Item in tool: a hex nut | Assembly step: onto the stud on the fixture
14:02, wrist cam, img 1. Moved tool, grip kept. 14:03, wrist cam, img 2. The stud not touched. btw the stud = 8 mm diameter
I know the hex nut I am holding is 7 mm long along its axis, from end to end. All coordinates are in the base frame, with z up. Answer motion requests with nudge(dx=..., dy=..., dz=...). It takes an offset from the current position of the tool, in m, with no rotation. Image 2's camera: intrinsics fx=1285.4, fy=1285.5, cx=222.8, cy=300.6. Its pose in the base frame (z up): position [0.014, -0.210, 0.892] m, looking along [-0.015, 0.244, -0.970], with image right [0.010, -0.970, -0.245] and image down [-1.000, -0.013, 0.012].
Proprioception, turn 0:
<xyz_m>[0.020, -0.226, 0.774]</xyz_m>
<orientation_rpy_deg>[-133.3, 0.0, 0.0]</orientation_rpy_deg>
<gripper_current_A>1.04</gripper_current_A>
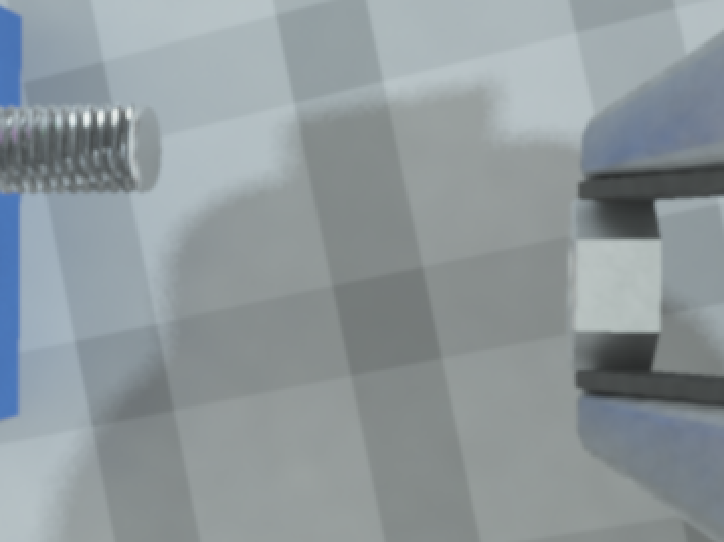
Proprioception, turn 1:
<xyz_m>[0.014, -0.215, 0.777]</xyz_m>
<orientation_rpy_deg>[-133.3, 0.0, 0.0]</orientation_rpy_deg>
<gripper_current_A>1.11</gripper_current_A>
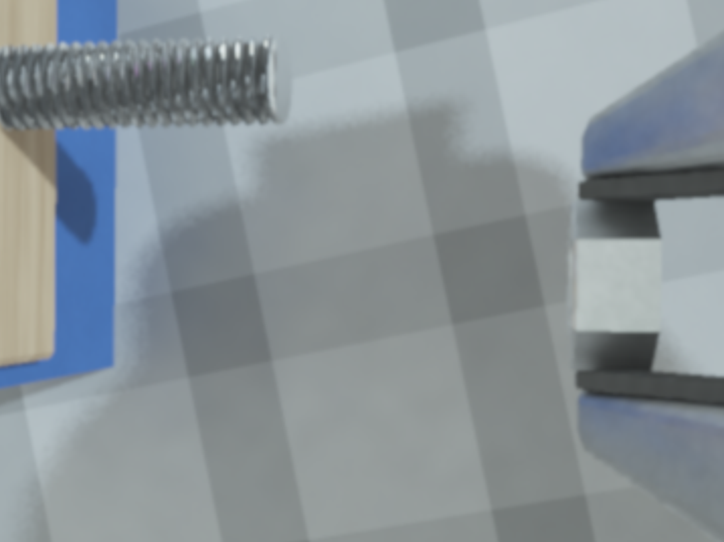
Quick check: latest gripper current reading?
1.11 A

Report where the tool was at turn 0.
[0.020, -0.226, 0.774]

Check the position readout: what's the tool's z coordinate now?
0.777

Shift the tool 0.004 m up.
nudge(dx=0.000, dy=0.000, dz=0.004)
